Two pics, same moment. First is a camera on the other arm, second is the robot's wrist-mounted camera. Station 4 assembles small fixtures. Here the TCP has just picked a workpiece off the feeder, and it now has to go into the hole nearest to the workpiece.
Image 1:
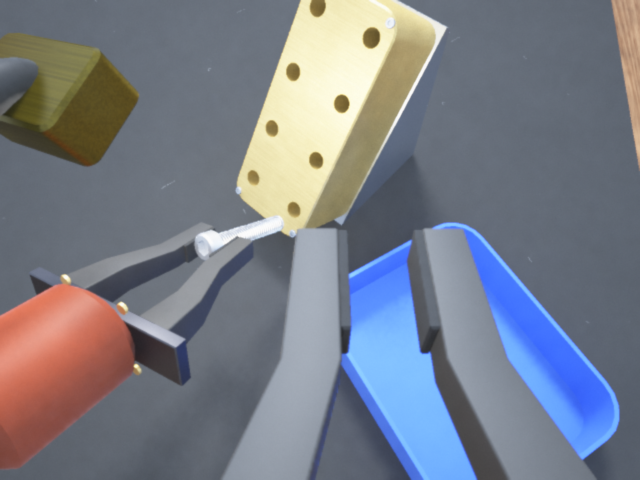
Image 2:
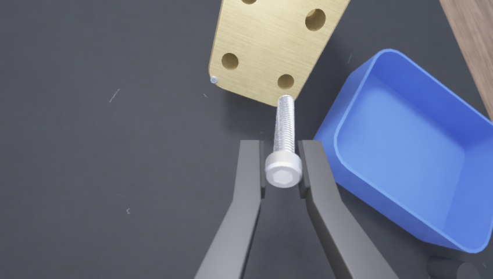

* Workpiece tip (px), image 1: (278, 223)
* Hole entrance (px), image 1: (293, 209)
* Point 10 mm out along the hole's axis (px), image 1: (284, 213)
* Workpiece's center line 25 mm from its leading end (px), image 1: (250, 232)
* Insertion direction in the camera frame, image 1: [0.54, -0.27, 0.80]
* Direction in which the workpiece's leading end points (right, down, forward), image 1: [0.59, -0.25, 0.77]
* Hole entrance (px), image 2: (285, 82)
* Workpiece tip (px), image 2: (285, 101)
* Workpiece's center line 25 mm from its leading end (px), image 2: (284, 125)
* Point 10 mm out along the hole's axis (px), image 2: (286, 89)
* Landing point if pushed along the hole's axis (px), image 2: (285, 89)
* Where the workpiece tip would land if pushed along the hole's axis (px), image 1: (293, 217)

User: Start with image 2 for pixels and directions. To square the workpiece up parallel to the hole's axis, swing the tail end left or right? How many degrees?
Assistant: 3.2° right

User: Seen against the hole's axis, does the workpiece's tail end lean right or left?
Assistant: Left

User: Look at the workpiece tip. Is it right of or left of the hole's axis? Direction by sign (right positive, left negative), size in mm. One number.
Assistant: -1

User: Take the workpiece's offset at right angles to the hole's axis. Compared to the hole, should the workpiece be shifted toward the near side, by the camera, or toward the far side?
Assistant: Toward the near side, 5 mm.
